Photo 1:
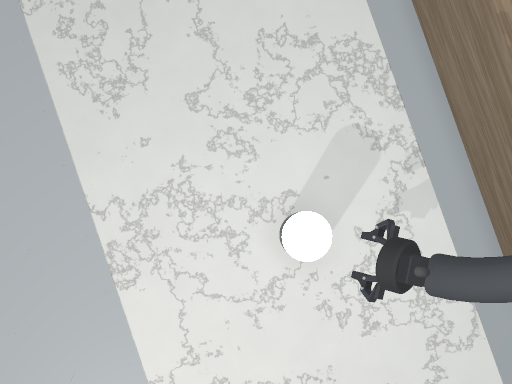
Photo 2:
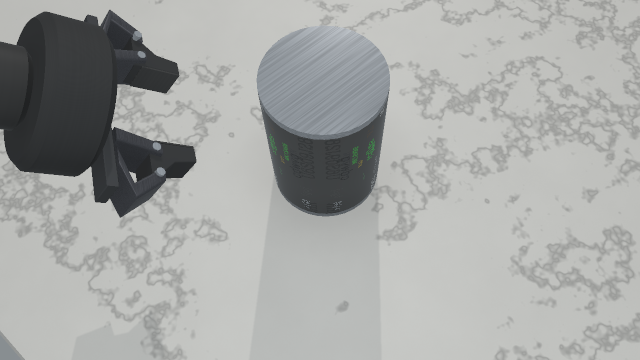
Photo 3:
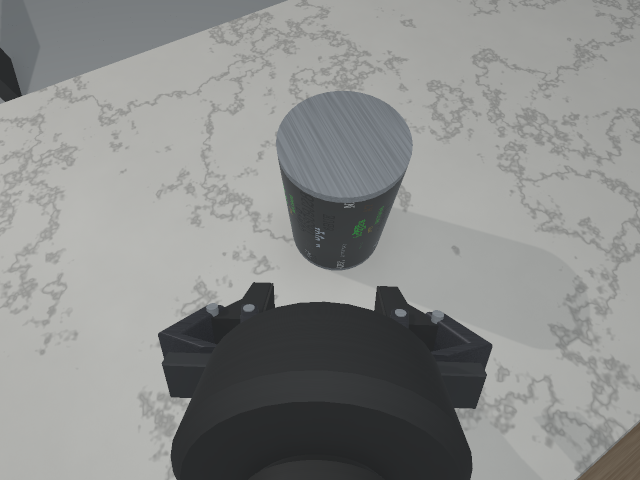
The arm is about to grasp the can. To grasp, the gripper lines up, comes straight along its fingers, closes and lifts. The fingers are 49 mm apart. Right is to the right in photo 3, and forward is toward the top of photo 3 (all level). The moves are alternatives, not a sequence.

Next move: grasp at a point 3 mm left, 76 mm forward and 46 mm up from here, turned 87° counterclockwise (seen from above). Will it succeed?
No.

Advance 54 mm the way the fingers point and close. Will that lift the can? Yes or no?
No
